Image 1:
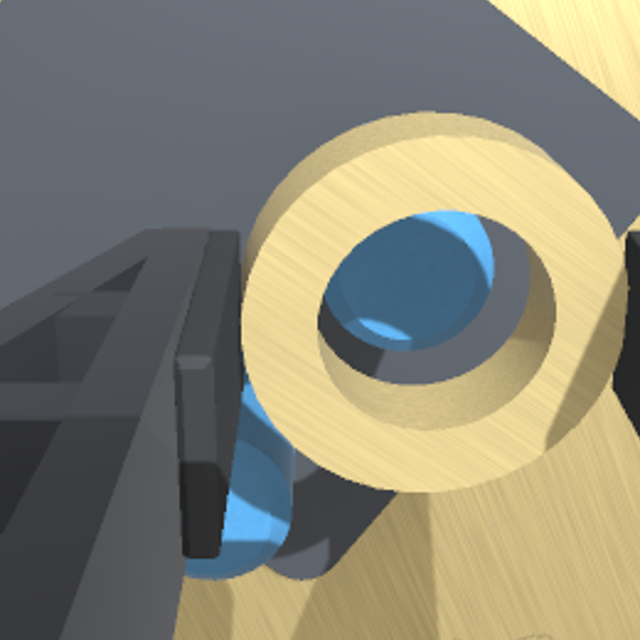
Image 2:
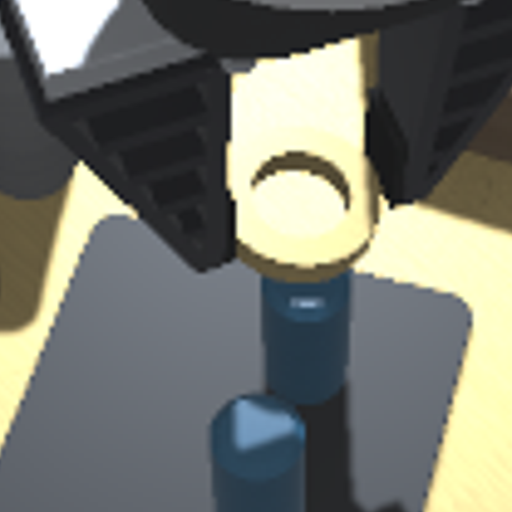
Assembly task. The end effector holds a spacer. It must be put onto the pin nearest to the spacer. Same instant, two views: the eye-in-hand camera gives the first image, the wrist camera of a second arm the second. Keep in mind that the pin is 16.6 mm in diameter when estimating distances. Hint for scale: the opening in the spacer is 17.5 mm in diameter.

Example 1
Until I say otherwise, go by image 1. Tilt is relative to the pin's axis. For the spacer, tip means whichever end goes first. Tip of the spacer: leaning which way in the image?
Left
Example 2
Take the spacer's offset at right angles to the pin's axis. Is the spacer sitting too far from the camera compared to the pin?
No
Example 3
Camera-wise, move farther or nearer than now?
Farther
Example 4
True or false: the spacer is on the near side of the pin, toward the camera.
True
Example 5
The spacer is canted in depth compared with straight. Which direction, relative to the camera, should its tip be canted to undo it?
Away from the camera
